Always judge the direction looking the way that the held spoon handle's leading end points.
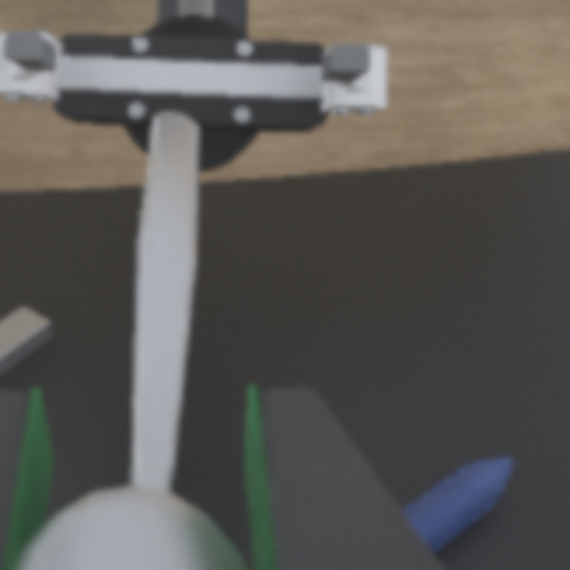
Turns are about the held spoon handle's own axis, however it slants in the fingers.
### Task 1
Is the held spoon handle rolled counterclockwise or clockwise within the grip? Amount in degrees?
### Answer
18° clockwise
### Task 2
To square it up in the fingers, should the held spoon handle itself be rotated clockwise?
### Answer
No
